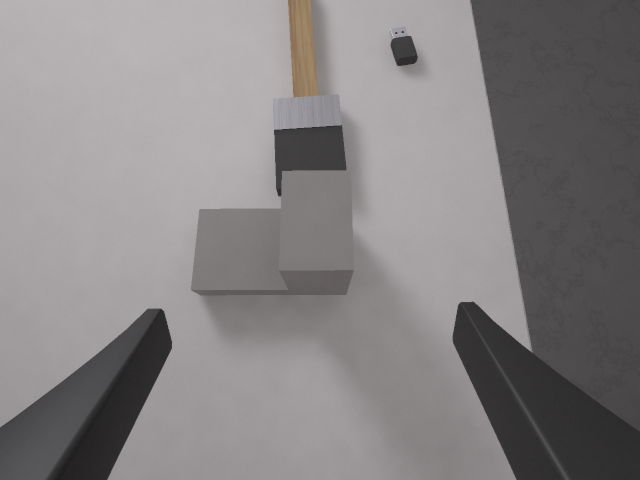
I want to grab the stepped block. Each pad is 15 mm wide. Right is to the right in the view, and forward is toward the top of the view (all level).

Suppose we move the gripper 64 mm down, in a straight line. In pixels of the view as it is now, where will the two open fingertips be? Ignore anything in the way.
(224, 339) and (408, 335)

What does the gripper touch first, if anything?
Nothing
